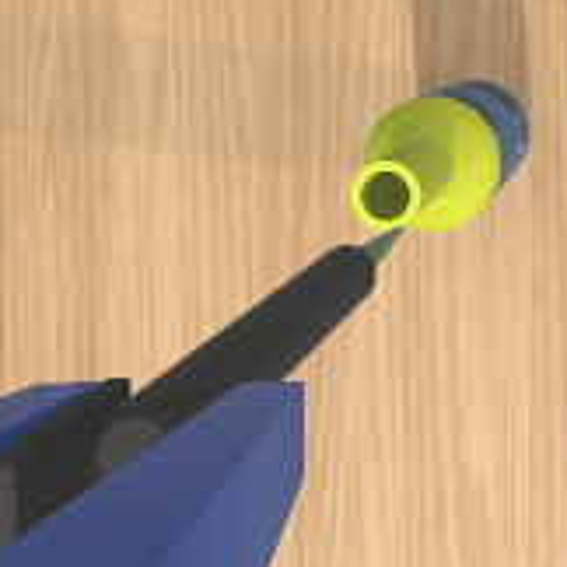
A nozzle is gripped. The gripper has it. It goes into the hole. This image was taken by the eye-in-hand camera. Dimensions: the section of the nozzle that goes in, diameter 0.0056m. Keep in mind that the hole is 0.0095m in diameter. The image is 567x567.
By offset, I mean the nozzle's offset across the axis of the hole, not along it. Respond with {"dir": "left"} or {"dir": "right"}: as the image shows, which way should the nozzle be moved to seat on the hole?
{"dir": "left"}

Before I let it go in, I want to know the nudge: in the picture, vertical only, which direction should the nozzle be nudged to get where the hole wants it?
Up

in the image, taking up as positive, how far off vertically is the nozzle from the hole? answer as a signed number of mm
-1.6 mm

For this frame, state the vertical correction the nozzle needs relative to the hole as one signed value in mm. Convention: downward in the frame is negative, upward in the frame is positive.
+1.6 mm
